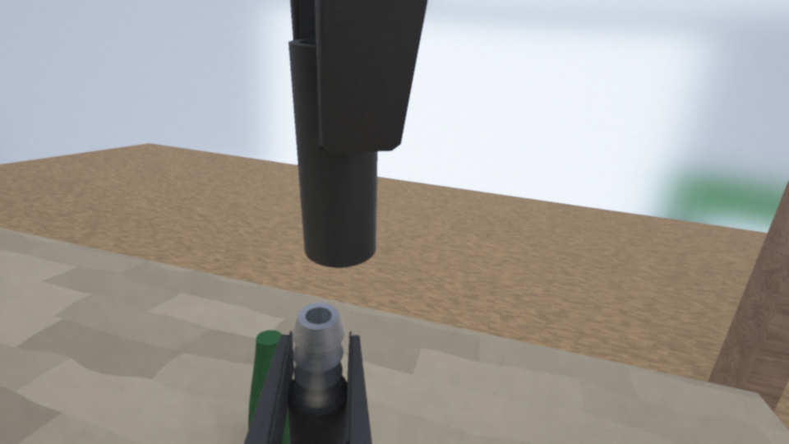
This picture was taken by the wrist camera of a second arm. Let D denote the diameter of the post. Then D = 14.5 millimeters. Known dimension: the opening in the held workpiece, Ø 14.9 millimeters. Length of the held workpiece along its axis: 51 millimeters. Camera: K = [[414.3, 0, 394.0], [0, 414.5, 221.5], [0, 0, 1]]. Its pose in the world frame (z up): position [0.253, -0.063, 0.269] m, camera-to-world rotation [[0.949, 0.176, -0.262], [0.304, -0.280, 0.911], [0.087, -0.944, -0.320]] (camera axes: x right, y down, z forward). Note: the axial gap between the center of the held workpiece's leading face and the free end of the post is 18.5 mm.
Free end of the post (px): (318, 315)
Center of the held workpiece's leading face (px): (340, 248)
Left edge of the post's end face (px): (297, 315)
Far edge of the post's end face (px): (319, 302)
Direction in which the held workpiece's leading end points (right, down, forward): [-0.04, 0.88, 0.47]
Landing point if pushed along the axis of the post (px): (339, 303)
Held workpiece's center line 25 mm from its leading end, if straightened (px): (343, 159)
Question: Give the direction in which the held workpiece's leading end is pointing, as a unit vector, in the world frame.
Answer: [0.00, 0.17, -0.99]
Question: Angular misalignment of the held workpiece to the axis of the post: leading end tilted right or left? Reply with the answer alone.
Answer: Right
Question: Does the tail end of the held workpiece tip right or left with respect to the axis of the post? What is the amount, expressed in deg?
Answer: Left, 3°
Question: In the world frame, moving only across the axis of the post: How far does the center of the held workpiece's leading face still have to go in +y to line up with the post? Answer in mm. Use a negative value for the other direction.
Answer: -7.2
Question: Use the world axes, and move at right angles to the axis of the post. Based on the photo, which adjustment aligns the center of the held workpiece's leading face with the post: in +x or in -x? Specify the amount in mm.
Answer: -x, 2.8 mm
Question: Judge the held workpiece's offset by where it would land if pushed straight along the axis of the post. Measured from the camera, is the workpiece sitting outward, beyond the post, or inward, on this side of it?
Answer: Outward
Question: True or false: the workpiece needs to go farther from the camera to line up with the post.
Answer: False
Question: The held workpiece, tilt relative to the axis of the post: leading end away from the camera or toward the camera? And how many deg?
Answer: Away, 1°
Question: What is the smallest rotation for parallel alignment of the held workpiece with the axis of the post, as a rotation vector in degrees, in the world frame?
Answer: [-2, 2, 0]
